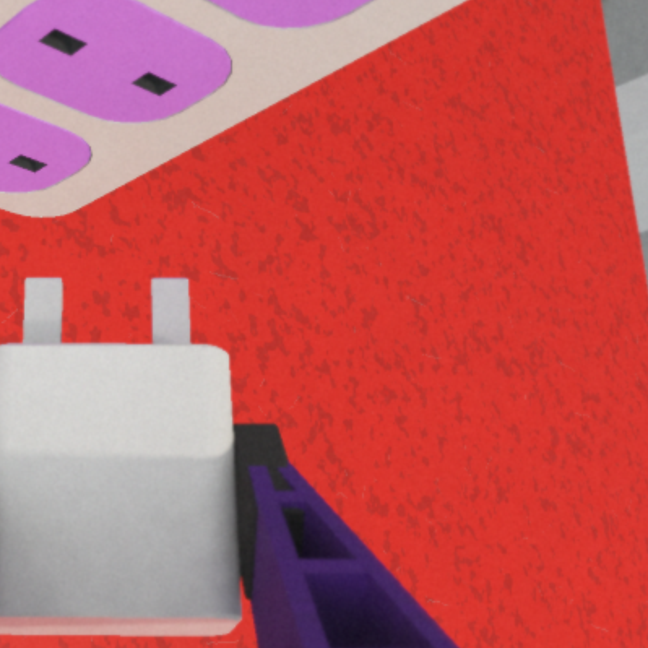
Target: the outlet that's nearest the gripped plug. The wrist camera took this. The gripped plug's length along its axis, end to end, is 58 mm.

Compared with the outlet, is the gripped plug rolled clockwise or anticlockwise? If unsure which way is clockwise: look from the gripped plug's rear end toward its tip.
Anticlockwise
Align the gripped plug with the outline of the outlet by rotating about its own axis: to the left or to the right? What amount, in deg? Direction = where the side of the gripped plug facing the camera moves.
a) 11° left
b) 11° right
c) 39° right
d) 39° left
c
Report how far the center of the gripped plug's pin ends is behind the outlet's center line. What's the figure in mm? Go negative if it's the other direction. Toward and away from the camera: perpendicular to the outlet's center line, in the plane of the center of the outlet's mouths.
3.0
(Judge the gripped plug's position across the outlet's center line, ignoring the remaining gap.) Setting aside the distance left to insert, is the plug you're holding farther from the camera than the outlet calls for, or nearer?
Farther
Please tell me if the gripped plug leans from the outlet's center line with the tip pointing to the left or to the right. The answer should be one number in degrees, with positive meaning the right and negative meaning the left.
0
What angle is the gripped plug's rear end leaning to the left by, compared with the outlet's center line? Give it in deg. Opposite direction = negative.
0
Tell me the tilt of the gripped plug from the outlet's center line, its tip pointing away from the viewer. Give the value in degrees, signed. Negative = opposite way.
5
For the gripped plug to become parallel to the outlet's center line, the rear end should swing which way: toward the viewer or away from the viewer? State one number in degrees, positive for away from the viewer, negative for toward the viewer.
5
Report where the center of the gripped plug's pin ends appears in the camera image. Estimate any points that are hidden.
(106,281)
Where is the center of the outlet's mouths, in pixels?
(110,64)
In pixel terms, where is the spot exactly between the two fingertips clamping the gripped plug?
(106,463)
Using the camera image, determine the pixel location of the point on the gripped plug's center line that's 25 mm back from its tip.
(106,417)
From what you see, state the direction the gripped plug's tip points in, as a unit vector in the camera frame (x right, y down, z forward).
[0.01, -0.90, 0.43]
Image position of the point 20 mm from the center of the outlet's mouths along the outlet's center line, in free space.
(108,159)
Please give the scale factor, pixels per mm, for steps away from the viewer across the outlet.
3.0
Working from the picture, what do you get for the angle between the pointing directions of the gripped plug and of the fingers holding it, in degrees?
43
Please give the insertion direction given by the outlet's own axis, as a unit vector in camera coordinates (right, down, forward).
[0.02, -0.94, 0.35]
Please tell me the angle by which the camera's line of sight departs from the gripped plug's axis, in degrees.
64
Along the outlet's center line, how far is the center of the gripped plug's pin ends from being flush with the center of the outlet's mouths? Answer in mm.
42.6 mm
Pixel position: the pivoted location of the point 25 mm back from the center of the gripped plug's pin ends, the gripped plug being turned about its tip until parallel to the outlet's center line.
(105,420)
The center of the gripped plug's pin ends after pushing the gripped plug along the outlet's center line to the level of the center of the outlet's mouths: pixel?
(109,72)
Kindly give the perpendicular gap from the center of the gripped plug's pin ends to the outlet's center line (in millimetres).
3.0
